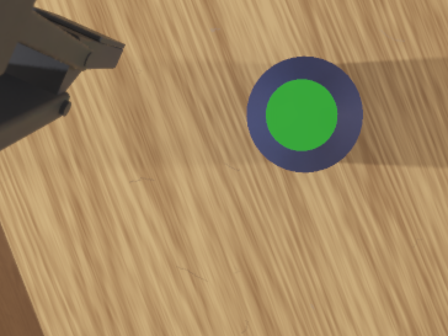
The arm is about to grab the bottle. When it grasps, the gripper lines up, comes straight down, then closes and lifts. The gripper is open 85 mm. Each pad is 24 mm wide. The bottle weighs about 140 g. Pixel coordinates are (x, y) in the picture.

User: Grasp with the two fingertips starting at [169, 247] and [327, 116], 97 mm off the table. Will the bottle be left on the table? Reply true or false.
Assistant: true
